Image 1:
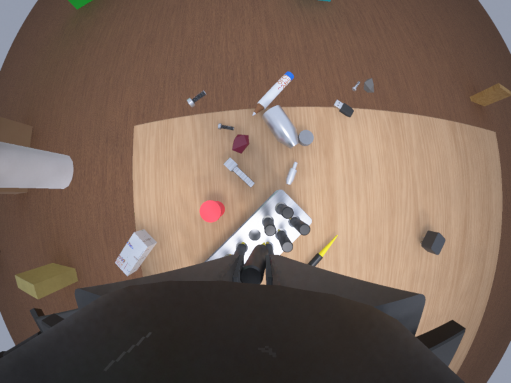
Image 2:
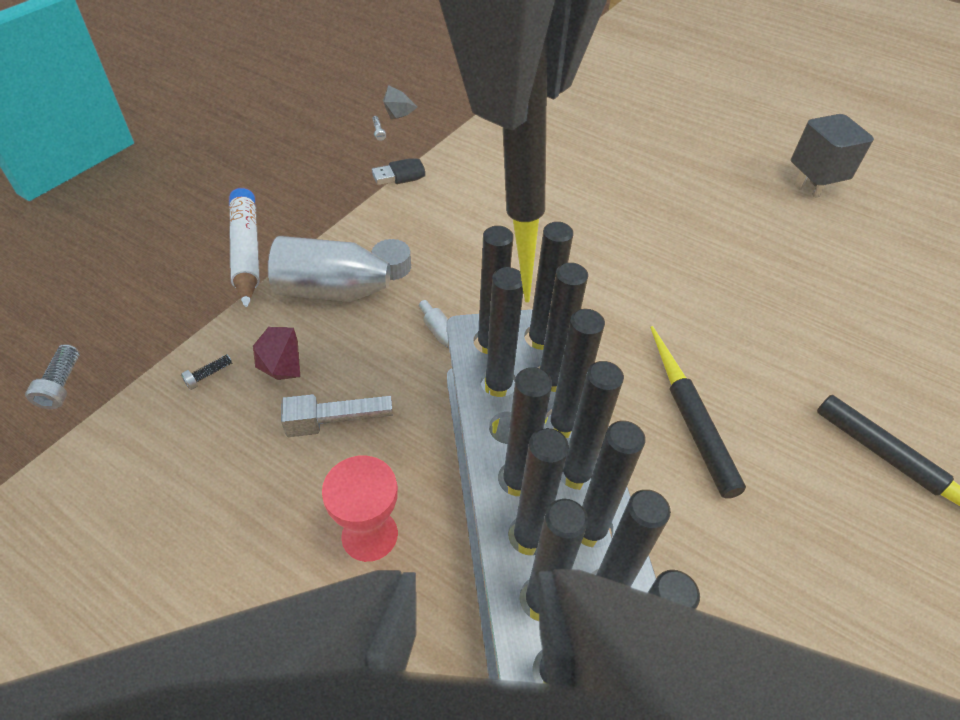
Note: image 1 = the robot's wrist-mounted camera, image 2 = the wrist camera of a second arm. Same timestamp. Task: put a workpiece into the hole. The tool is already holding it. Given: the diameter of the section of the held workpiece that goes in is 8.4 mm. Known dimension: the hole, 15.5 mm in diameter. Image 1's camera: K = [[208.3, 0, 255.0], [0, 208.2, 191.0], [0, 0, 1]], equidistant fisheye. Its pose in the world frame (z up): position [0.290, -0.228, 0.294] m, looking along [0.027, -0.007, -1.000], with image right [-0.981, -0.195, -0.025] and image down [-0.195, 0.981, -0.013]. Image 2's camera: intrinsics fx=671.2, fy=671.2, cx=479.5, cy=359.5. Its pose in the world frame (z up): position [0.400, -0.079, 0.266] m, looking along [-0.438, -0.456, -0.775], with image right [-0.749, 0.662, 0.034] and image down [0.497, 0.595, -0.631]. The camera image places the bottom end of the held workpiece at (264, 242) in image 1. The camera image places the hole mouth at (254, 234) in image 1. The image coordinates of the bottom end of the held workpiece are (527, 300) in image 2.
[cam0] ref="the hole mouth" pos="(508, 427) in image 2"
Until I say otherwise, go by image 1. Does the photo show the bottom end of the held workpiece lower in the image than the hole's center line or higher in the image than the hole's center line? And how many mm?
Higher, 5 mm
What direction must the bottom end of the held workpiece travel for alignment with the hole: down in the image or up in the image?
Down
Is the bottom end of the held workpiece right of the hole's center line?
Yes
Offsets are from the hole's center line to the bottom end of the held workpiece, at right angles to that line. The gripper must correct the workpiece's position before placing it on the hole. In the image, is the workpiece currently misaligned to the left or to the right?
To the right
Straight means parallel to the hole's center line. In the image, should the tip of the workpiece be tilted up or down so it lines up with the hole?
up
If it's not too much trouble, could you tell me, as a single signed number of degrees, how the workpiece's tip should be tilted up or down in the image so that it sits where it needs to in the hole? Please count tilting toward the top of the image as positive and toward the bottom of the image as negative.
+4°
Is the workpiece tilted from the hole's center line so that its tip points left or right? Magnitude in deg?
Right, 4 degrees
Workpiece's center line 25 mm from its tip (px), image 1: (262, 247)
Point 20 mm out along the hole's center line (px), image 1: (254, 238)
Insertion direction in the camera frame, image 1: [0.02, 0.01, 1.00]
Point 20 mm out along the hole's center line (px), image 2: (511, 398)
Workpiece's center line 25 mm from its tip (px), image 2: (526, 245)
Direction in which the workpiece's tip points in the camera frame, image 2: [0.07, 0.61, 0.79]
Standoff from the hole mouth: 61 mm
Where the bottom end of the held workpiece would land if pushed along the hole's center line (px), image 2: (514, 404)
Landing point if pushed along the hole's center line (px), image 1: (263, 231)
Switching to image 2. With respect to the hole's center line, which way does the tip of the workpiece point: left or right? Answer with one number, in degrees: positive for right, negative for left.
6
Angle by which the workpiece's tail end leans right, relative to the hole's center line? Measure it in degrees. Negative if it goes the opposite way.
-6
